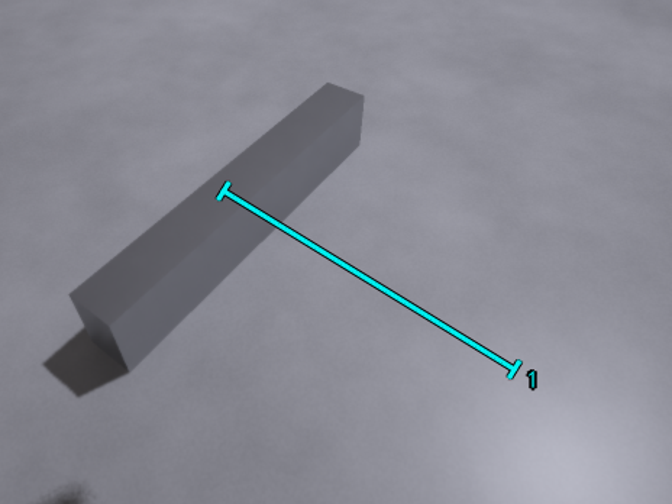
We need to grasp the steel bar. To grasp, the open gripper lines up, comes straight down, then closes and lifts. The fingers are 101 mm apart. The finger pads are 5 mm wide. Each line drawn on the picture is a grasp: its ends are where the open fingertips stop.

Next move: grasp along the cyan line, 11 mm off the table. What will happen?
It's held firmly, and lifts cleanly.
